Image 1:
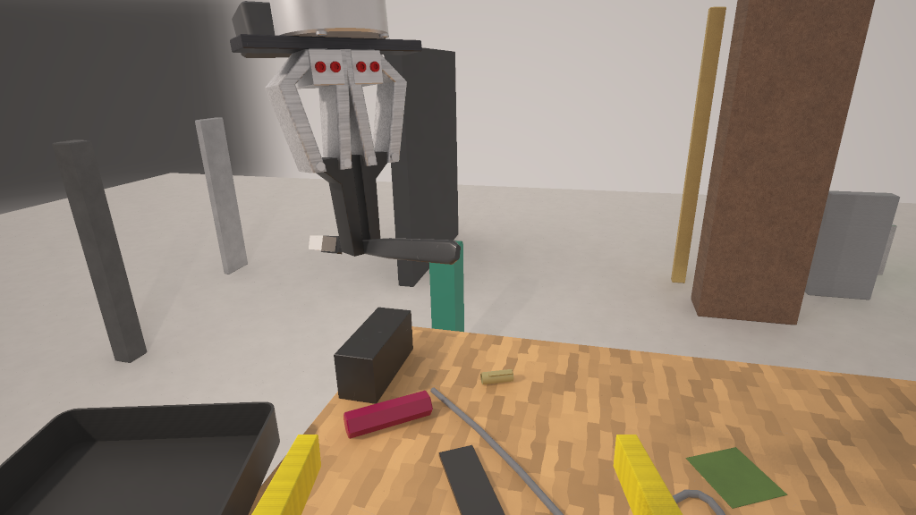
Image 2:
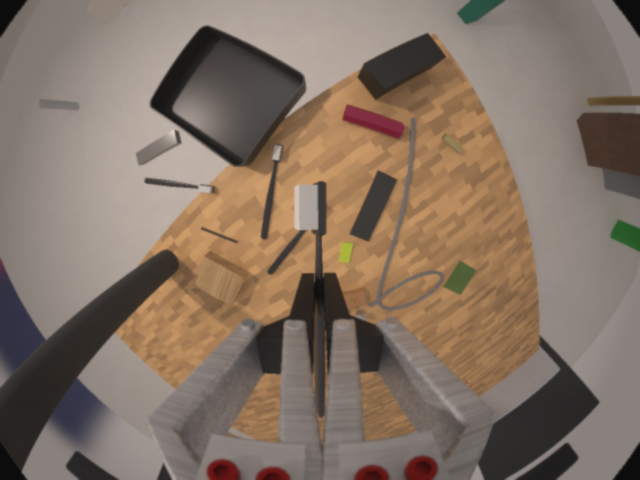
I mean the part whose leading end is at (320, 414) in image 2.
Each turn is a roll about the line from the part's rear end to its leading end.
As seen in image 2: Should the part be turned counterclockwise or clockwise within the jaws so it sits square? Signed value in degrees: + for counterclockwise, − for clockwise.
-19
